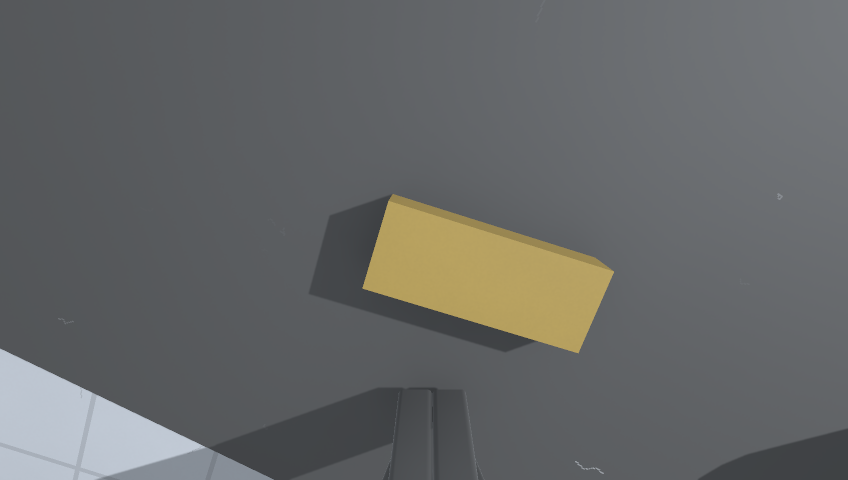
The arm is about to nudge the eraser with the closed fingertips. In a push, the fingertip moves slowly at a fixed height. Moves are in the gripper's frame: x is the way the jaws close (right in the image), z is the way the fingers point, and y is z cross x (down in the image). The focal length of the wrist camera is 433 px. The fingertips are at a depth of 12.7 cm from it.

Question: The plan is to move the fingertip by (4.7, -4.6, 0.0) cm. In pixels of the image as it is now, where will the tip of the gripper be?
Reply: (607, 256)

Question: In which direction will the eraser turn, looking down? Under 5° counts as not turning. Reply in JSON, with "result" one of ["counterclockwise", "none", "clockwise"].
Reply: {"result": "counterclockwise"}

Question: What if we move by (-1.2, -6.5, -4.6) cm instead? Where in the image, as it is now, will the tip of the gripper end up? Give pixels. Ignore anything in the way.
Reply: (353, 222)

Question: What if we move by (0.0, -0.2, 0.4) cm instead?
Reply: (432, 394)

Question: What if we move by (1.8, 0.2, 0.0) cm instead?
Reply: (492, 415)
